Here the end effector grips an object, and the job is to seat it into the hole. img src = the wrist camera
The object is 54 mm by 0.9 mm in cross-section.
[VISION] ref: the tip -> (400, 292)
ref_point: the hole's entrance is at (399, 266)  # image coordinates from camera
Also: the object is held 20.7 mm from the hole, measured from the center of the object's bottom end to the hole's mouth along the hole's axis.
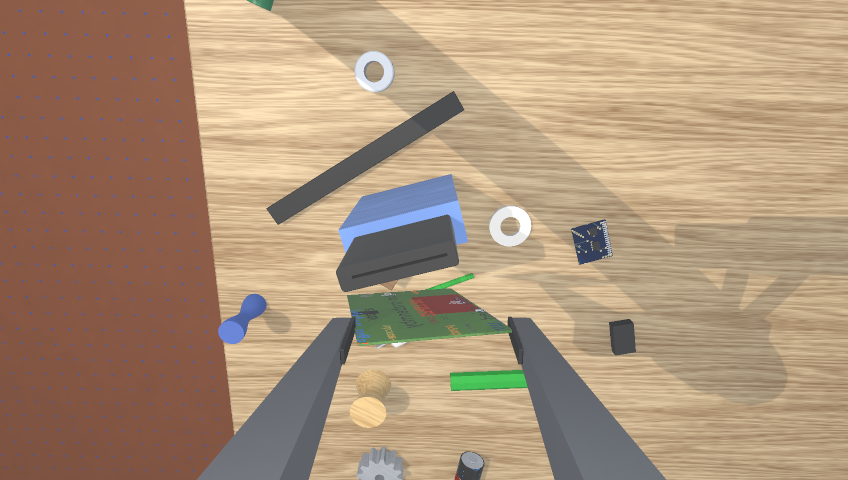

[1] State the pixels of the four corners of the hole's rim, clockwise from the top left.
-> (352, 275), (446, 253), (446, 256), (353, 278)
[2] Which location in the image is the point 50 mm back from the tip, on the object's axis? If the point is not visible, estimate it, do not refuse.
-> (418, 314)
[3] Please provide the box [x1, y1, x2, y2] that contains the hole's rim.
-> [352, 253, 446, 278]
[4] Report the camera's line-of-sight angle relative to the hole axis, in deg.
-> 21 degrees
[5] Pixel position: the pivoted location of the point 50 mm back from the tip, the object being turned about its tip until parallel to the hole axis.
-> (392, 340)
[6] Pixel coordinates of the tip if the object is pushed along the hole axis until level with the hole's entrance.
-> (402, 277)
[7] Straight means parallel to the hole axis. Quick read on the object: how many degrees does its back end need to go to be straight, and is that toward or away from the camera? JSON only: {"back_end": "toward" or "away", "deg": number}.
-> {"back_end": "away", "deg": 15}
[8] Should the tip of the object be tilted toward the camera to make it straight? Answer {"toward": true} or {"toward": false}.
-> {"toward": true}
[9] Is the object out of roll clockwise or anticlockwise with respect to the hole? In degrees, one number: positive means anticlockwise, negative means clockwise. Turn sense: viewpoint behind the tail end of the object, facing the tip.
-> -14
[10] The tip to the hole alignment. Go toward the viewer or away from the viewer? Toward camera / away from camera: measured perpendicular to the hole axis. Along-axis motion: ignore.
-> toward
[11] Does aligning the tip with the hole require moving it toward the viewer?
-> yes
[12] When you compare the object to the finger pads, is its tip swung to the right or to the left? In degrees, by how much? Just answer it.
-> left, 13 degrees
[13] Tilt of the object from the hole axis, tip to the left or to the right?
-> left
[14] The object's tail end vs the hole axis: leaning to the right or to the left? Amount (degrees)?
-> right, 10 degrees
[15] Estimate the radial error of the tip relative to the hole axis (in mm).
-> 7.0 mm
